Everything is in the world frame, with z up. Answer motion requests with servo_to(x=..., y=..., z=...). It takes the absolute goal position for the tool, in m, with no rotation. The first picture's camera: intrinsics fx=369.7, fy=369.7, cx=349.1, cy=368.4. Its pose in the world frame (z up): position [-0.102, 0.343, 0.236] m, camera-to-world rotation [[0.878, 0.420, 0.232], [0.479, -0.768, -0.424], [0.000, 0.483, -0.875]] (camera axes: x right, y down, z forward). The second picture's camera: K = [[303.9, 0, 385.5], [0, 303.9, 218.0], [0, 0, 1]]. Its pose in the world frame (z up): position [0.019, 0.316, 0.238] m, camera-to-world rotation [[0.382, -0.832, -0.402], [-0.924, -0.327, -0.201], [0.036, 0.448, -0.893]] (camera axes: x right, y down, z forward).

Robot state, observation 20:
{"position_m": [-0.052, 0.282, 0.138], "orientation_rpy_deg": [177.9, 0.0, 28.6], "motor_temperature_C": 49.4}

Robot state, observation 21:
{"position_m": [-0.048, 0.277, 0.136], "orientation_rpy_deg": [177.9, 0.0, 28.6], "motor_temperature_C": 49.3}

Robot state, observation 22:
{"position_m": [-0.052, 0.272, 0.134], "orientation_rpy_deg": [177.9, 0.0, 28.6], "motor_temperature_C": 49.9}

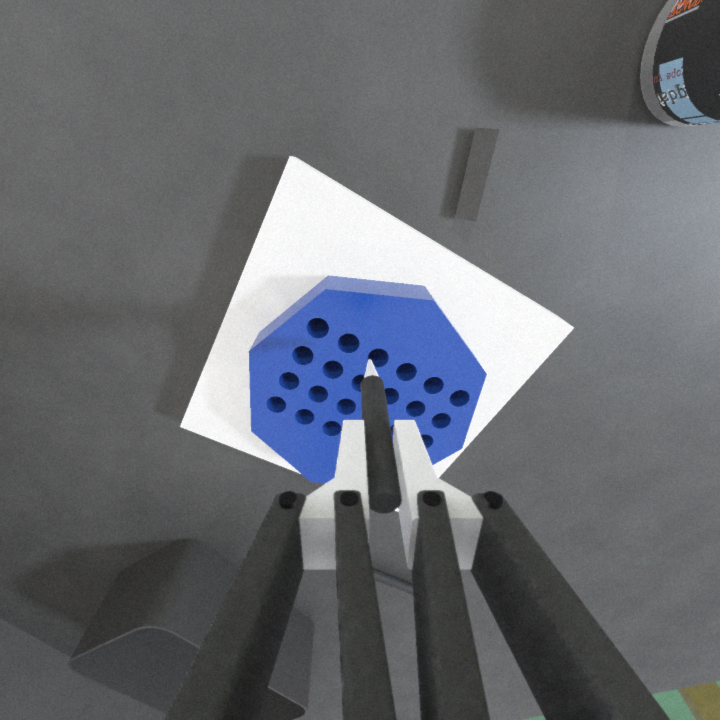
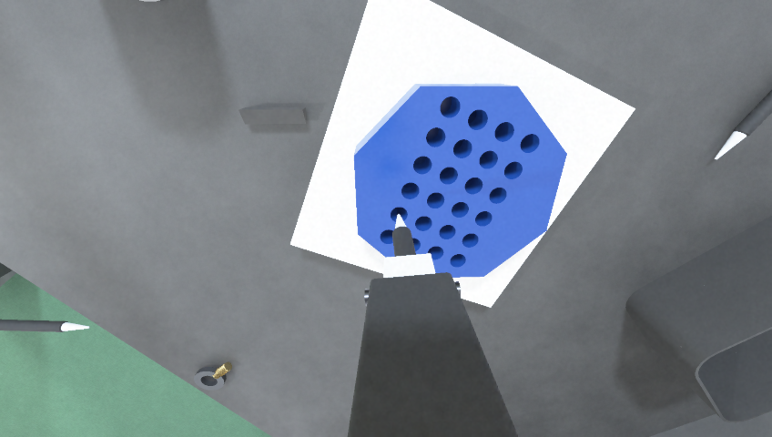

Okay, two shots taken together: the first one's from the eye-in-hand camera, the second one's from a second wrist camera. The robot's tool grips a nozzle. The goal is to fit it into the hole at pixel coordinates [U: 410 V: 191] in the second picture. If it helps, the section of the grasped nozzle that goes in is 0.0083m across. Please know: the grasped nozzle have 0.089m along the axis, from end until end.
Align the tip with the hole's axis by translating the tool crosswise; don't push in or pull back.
servo_to(x=-0.042, y=0.266, z=0.134)
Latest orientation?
[177.9, 0.0, 28.6]
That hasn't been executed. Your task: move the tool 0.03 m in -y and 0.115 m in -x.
servo_to(x=-0.167, y=0.242, z=0.134)
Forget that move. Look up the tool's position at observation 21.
[-0.048, 0.277, 0.136]
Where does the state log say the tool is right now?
[-0.052, 0.272, 0.134]
